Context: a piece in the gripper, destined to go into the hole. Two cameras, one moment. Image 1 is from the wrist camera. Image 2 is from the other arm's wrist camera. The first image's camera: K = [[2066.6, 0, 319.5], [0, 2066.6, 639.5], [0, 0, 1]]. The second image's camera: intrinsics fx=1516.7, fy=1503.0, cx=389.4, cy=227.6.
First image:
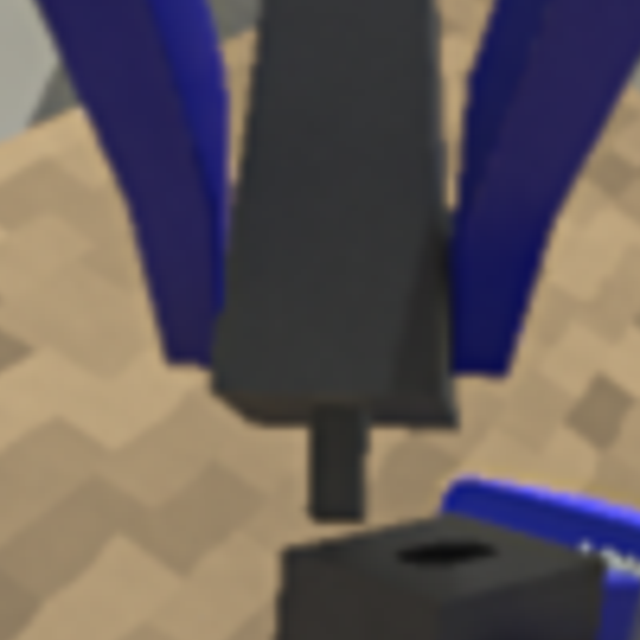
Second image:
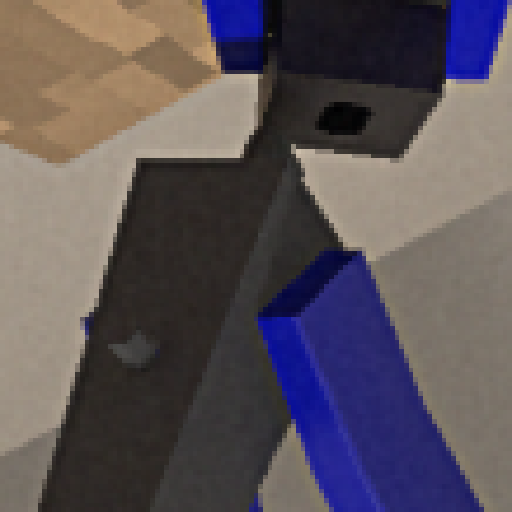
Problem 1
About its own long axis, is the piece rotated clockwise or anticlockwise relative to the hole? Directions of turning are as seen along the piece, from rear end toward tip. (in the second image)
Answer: Anticlockwise
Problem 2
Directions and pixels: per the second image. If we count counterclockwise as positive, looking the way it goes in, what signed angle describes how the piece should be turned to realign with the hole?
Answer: -34°
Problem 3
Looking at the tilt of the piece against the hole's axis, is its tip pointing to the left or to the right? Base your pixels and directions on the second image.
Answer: Right
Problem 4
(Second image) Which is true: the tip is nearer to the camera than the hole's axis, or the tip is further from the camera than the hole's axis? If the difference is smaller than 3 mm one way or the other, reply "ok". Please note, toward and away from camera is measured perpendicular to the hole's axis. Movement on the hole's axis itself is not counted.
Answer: Further
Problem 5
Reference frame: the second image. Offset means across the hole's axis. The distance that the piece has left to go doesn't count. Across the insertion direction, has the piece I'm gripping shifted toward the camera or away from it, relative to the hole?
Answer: It has shifted away from the camera.
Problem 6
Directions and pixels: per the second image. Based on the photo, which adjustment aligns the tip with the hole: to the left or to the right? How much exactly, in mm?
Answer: Right, 7.7 mm
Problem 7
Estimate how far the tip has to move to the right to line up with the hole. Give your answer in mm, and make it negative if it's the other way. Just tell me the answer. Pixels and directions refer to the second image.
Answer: 7.7
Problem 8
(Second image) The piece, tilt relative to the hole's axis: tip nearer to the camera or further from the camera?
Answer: Further
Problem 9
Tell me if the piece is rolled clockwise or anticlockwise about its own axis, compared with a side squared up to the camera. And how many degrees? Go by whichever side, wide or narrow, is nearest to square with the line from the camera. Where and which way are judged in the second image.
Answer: Anticlockwise, 36°
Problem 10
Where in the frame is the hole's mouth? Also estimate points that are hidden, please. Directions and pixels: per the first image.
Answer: (447, 552)
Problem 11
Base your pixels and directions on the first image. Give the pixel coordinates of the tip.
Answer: (336, 521)
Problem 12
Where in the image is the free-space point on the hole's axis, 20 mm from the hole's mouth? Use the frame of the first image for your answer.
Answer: (469, 339)
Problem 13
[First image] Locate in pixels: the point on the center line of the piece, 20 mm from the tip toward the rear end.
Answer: (344, 305)
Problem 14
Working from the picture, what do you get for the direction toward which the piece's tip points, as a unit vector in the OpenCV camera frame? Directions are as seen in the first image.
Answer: [-0.04, 1.00, -0.02]
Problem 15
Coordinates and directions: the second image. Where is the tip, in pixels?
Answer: (278, 153)
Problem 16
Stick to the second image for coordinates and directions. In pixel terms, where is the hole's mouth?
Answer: (343, 119)
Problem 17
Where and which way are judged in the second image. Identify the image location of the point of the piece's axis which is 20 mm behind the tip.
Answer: (227, 285)
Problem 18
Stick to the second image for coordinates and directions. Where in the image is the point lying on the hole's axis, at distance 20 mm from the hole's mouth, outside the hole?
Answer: (331, 276)
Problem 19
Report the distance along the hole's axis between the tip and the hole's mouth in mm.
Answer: 2.6 mm
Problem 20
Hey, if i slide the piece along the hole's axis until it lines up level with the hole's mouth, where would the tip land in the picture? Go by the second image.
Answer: (279, 134)
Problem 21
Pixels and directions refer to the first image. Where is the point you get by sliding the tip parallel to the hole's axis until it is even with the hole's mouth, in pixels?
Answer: (334, 548)
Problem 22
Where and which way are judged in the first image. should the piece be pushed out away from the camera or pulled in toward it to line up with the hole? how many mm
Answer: pushed out away from the camera, 2.0 mm
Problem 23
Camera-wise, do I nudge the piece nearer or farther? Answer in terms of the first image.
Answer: farther
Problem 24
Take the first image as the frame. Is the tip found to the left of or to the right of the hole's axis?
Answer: Left
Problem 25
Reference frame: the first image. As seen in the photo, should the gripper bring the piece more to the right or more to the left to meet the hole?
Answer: It should bring it more to the right.
